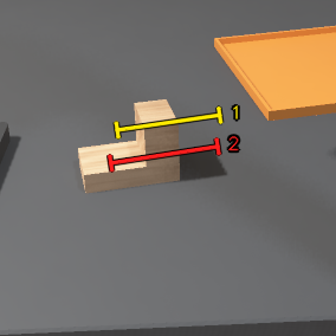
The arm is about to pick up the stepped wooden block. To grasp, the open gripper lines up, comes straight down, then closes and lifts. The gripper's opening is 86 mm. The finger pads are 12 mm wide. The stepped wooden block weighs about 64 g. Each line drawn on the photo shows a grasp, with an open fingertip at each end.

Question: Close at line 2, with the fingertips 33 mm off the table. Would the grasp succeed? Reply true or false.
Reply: false
